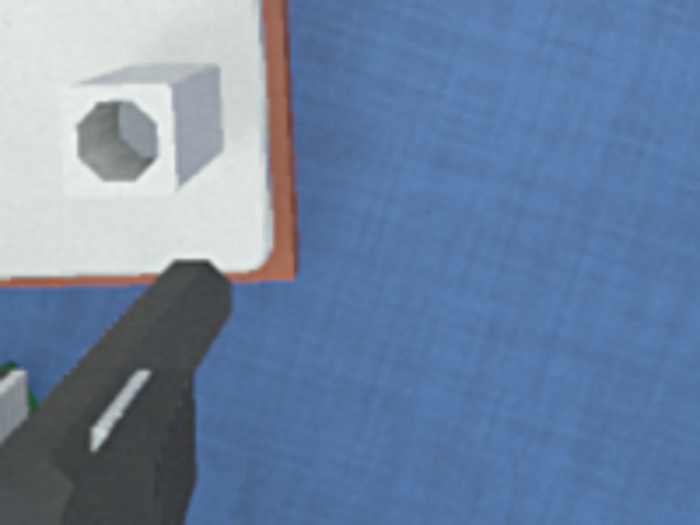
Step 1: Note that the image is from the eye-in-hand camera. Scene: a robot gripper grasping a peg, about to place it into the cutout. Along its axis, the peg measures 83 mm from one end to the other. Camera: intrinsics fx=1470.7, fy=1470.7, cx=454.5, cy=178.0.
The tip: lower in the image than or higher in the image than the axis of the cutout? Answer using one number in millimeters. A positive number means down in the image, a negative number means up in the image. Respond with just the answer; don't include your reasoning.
20.9
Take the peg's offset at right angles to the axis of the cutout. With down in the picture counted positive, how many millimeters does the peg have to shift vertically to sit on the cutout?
-20.9 mm
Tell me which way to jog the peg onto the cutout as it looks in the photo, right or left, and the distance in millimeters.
Left, 11.9 millimeters
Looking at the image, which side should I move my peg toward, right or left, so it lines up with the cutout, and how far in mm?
Left, 11.9 mm
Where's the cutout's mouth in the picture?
(117, 141)
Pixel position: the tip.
(192, 296)
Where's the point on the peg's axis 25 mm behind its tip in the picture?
(157, 342)
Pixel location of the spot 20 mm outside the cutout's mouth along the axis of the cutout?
(83, 160)
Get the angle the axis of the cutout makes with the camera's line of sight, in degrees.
14.7
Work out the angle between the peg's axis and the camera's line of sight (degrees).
16.5
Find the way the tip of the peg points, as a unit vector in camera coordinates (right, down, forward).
[0.00, -0.15, 0.99]
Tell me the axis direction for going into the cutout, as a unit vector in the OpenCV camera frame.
[0.00, -0.15, 0.99]
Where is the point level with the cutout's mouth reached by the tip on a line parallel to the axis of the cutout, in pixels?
(203, 282)
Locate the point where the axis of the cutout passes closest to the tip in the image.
(102, 149)
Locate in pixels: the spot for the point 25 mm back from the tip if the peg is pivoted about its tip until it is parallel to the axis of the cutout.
(157, 342)
